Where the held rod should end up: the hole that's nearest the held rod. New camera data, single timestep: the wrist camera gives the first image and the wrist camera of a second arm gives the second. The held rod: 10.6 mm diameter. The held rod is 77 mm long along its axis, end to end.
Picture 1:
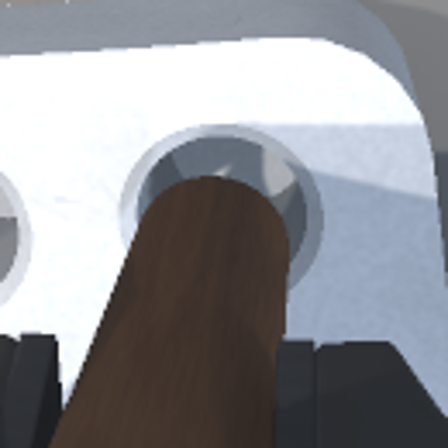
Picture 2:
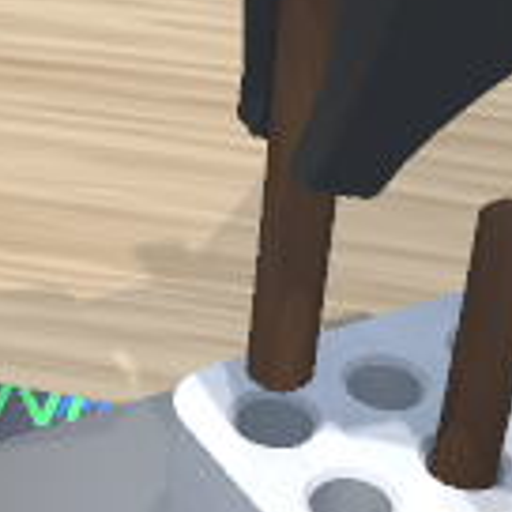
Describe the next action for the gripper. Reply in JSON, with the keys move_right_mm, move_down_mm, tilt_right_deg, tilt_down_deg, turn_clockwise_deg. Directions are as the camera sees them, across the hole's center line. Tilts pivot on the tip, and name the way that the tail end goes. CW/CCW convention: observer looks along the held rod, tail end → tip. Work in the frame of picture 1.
{"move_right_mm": 0.1, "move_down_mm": 0.3, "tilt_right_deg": 0, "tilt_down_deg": 0, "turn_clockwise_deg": 0}
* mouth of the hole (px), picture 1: [220, 219]
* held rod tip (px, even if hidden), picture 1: [213, 243]
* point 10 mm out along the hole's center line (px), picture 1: [213, 253]
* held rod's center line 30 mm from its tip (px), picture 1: [183, 376]
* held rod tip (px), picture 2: [279, 376]
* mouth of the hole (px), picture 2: [275, 417]
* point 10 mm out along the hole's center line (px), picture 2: [281, 366]
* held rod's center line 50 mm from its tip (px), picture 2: [311, 87]
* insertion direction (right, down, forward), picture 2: [-0.02, 0.77, 0.64]
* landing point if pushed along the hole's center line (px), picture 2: [273, 418]
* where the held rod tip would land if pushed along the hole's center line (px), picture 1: [219, 216]
